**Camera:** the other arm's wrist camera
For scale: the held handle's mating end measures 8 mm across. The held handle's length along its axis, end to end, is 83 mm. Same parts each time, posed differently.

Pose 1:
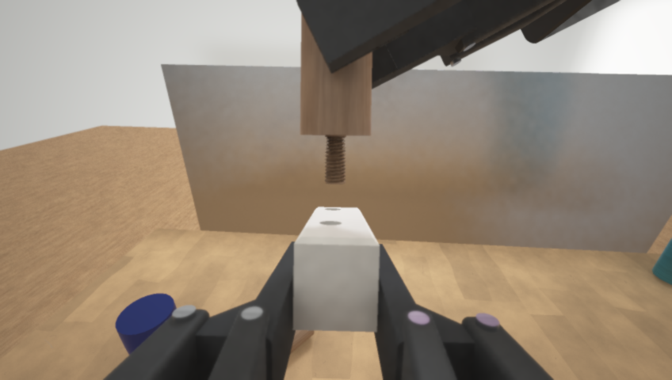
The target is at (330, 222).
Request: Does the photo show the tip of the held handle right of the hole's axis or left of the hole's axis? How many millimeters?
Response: 1.3 mm right
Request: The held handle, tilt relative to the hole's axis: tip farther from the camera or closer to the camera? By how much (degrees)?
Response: 7° farther
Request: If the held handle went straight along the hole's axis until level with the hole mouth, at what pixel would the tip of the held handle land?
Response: (334, 223)
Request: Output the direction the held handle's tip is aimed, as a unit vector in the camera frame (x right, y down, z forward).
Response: [-0.01, 0.98, 0.20]

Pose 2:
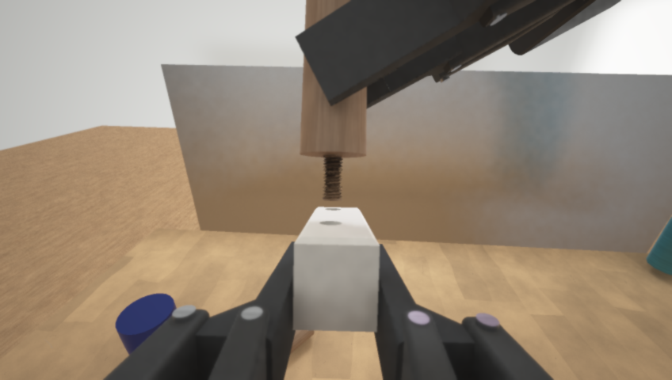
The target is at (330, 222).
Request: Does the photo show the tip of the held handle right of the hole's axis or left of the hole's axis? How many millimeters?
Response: 0.4 mm right
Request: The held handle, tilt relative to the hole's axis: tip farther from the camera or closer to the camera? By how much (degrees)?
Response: 2° closer
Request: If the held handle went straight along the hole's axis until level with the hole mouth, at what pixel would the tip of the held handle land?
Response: (331, 221)
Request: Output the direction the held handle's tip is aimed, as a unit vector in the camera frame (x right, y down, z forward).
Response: [-0.02, 1.00, 0.04]

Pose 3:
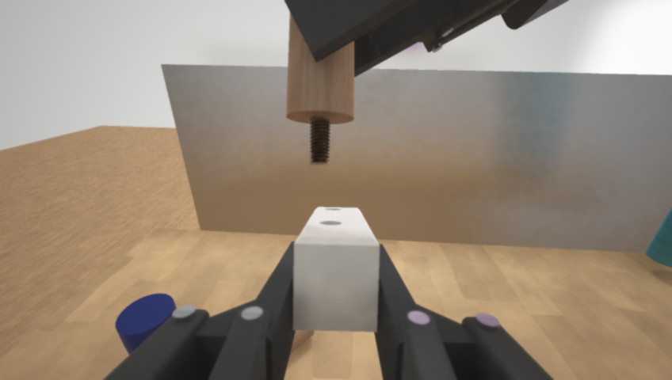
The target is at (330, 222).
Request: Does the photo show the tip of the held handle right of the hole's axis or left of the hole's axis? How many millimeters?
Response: 4.6 mm left
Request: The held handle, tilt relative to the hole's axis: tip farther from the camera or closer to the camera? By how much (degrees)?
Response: 0°
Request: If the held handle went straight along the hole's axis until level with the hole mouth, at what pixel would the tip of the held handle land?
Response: (318, 221)
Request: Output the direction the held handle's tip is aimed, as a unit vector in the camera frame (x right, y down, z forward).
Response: [-0.02, 1.00, 0.07]

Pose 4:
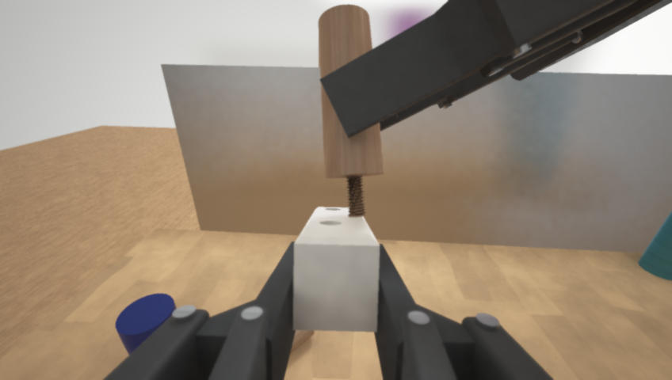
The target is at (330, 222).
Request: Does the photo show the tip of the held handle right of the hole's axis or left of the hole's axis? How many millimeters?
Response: 10.5 mm right
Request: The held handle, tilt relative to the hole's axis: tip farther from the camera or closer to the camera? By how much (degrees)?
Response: 4° closer
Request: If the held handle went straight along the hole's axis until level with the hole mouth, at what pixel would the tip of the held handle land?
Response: (357, 217)
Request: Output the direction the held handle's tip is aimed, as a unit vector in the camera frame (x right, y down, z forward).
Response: [0.07, 1.00, -0.01]

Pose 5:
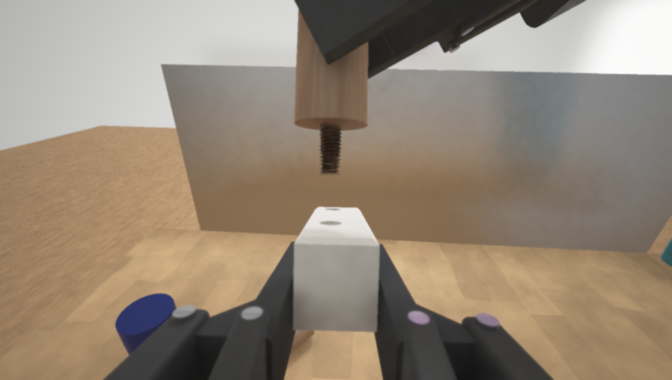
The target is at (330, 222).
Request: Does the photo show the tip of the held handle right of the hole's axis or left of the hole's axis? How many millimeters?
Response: 0.7 mm left
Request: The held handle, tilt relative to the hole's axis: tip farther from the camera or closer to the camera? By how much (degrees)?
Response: 0°
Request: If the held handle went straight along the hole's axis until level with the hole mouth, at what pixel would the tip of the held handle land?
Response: (328, 225)
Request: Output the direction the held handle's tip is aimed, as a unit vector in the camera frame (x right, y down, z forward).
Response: [-0.02, 1.00, 0.07]
